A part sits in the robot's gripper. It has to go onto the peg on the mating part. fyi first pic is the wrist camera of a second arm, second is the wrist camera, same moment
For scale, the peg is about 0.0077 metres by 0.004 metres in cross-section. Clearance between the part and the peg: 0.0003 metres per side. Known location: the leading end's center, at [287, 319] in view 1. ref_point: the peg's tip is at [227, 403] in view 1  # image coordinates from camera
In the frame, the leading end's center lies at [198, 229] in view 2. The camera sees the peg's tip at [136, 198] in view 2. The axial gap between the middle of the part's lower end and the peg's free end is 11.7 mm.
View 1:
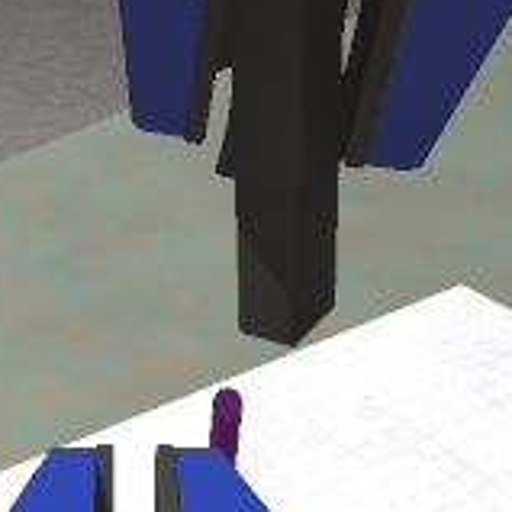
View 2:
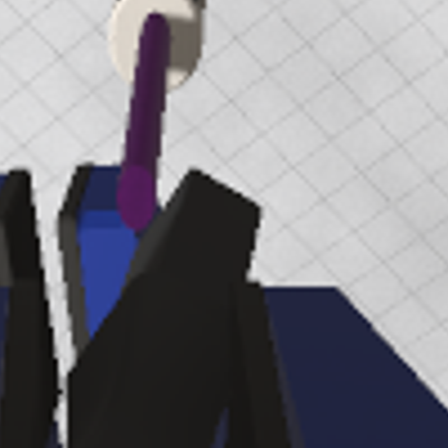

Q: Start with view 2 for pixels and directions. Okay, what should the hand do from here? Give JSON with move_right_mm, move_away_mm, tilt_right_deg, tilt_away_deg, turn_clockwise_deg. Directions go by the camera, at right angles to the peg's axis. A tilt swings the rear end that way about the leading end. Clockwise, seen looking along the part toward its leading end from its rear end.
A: {"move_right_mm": -6.4, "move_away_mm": 3.9, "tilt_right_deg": 6, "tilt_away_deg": -1, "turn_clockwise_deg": -28}

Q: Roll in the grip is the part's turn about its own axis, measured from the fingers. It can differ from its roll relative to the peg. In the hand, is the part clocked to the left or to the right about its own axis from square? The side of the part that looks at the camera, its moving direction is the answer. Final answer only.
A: Right

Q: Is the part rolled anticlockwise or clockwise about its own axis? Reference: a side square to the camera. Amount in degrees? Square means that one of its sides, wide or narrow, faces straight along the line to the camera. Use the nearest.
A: Clockwise, 17°

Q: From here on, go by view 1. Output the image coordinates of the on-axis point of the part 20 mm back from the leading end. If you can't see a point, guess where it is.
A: [287, 176]

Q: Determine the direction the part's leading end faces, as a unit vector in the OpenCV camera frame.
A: [0.09, 0.85, 0.52]

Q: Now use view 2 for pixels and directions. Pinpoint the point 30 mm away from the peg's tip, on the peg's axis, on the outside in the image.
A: [115, 367]

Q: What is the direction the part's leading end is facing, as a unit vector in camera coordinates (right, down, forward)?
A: [0.20, -0.43, 0.88]

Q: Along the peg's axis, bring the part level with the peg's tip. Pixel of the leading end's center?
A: [201, 170]

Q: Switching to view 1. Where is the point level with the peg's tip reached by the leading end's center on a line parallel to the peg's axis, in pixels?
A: [277, 393]
